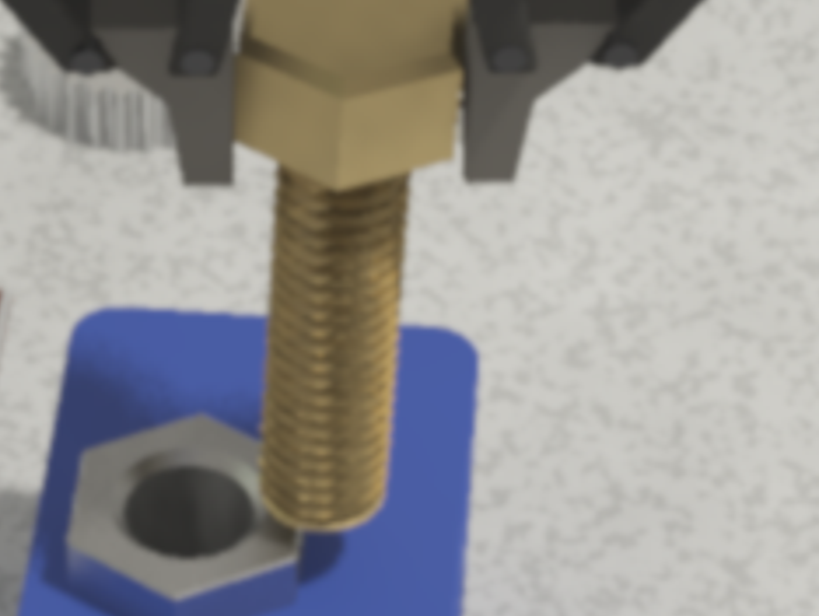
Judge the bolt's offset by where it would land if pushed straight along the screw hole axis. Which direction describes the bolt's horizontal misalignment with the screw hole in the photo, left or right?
Right

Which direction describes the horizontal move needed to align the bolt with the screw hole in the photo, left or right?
Left

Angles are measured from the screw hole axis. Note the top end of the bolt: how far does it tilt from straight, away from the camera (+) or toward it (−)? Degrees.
3°

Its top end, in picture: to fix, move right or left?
left
